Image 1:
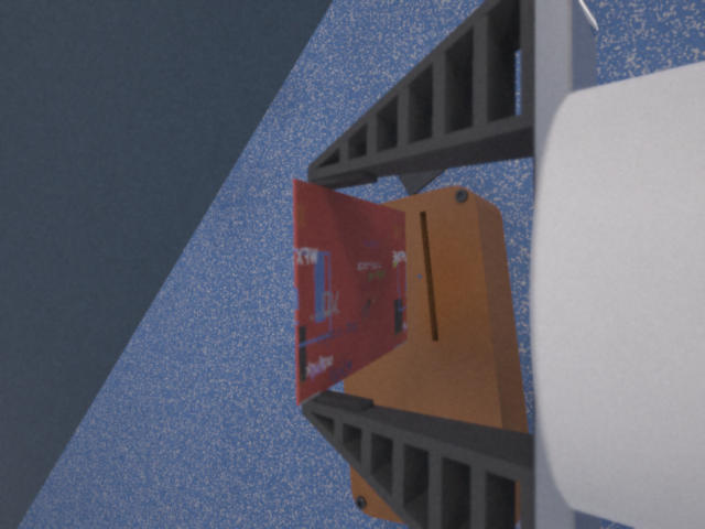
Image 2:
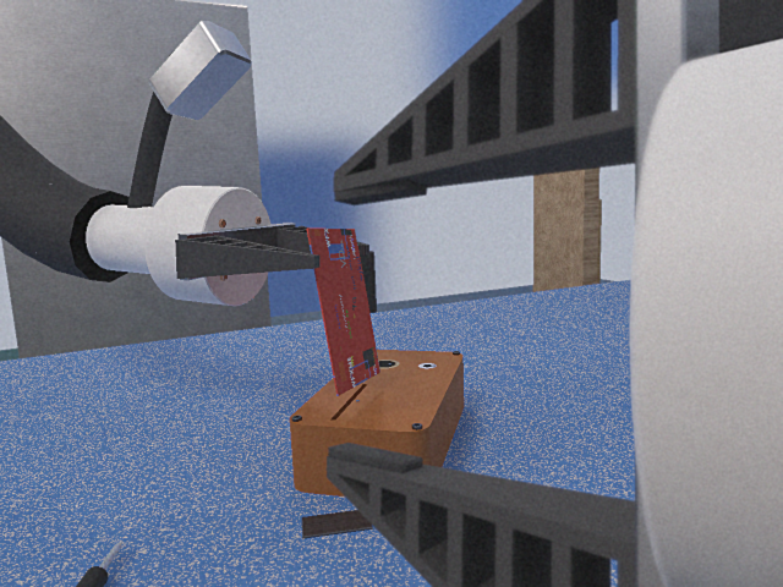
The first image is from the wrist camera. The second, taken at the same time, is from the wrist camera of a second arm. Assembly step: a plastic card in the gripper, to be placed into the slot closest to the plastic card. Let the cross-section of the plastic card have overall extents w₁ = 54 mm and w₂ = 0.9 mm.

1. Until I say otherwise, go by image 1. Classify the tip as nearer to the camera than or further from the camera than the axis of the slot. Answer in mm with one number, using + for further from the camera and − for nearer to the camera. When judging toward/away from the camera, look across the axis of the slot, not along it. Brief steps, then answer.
Image 1: tip at (405, 277), slot at (428, 275)
Image 2: tip at (360, 383), slot at (350, 400)
Let g be the gap along the axis, d the offset away from image 1's camera, and s the offset downward in image 1
s ≈ 1.6 mm
In image 1 it looks 9.6 mm out along the axis: 0.42 g + 0.91 d - 0.01 s = 9.6
In image 2 it looks 8.9 mm out along the axis: 0.94 g - 0.18 d + 0.29 s = 8.9
Solving: g = 10.1 mm, d = 5.9 mm
Answer: 5.9

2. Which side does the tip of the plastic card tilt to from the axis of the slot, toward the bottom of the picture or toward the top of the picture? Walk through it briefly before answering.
Tip at (405, 277)
50 mm back along its center line: (356, 283)
If it were straight, that would be at (332, 271)
The difference has a component of 10.0 px toward the bottom of the picture
At about 3.15 px/mm, that's 10.0 / 3.15 = 3.2 mm
Its rear end leans asin(3.2 / 50) = 4° that way, so its tip points toward the top of the picture
Answer: up

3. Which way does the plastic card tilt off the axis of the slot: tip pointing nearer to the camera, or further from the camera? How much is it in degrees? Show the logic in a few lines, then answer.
If it were straight, the plastic card would be seen about 28° from end-on
It's seen about 18° from end-on
Its rear end leans 28 - 18 = 10° nearer to the camera, so its tip points further from the camera
Answer: 10° further

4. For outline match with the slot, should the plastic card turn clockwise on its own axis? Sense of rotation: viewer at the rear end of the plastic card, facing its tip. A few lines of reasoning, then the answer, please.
Across its tip, its midline runs from (404, 215) to (406, 338)
Matched to the slot, that would run from (397, 216) to (413, 338)
So it's rolled about 7° clockwise
Answer: no
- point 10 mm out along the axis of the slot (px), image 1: (418, 274)
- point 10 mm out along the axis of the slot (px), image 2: (349, 383)
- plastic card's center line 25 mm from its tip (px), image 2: (352, 338)
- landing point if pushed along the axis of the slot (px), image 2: (361, 401)
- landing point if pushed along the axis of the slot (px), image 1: (416, 277)
